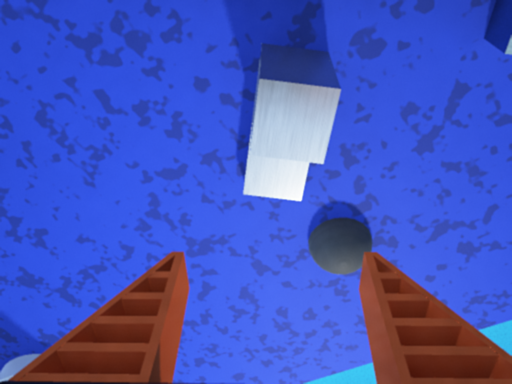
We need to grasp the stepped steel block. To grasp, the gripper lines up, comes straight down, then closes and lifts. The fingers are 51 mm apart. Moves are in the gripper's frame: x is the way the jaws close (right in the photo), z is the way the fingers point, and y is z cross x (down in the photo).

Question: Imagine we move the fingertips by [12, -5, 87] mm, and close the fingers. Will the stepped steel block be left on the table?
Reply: No.
